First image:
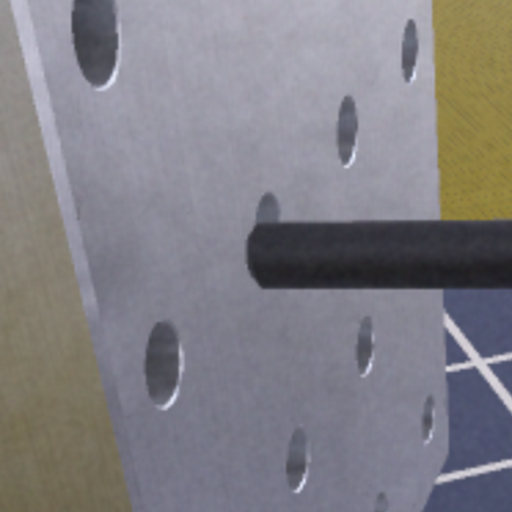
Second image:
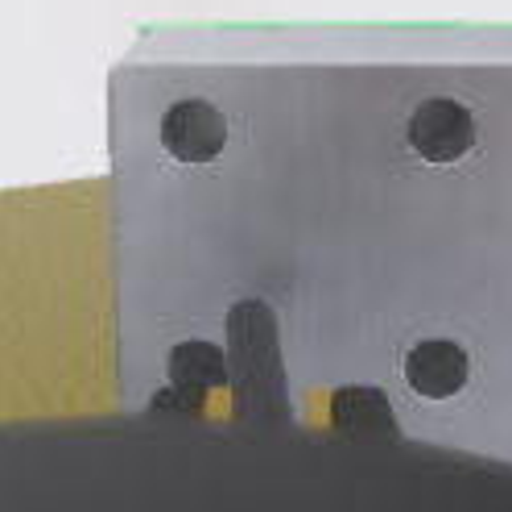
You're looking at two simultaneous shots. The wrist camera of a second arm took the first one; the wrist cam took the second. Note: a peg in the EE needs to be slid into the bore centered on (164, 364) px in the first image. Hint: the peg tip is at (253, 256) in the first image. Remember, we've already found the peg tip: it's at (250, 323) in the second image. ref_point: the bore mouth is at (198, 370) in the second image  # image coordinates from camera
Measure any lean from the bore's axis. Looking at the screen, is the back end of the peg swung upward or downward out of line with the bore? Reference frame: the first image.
upward
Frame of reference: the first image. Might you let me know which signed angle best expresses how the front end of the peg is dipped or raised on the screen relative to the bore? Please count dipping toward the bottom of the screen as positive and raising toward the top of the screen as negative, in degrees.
+5.8°
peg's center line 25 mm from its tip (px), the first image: (486, 254)
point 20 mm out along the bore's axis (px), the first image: (342, 385)
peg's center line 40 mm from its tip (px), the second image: (259, 406)
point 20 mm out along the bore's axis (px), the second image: (186, 421)
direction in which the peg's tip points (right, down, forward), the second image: [-0.07, -0.16, 0.98]
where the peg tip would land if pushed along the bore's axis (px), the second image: (253, 304)
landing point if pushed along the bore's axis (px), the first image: (176, 248)
